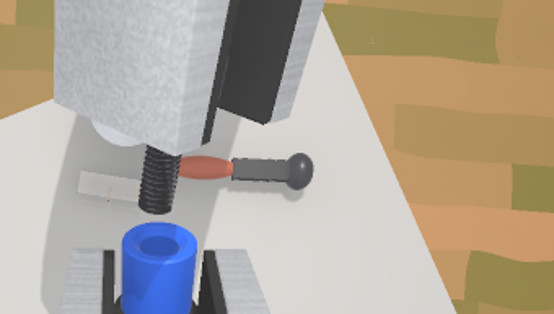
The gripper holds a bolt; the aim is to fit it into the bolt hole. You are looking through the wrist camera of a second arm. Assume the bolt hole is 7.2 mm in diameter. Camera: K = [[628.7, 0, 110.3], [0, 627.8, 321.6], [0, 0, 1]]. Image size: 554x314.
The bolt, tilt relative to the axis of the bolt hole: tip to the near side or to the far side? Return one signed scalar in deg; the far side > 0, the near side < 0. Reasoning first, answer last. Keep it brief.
Tip at (154, 207)
10 mm back along its center line: (164, 150)
If it were straight, that would be at (157, 151)
The difference has a component of 1.7 px to the far side
At about 2.74 px/mm, that's 1.7 / 2.74 = 0.6 mm
Its tail end leans asin(0.6 / 10) = 3° that way, so its tip points to the near side
=> -3
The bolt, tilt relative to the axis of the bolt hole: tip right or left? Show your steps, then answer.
Tip at (154, 207)
10 mm back along its center line: (164, 150)
If it were straight, that would be at (157, 151)
The difference has a component of 6.4 px right
At about 6.31 px/mm, that's 6.4 / 6.31 = 1.0 mm
Its tail end leans asin(1.0 / 10) = 6° that way, so its tip points left
=> left
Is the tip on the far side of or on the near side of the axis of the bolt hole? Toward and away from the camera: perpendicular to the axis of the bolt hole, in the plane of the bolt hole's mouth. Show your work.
Tip at (154, 207), bolt hole at (159, 240)
Gap along the axis ≈ 7.9 mm
Pushed straight in, it lands at (152, 246)
Its miss has a component of 6.1 px to the near side
Scale that way ≈ 3.08 px/mm
Offset = 6.1 / 3.08 = 2.0 mm
=> near side
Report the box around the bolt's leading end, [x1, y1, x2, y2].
[137, 199, 171, 215]
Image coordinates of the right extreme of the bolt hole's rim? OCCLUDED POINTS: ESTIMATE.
(179, 241)
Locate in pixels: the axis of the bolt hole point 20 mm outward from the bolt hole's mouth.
(166, 133)
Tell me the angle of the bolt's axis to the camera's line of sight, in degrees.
64
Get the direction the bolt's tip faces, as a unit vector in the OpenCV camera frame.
[-0.11, 0.79, 0.60]
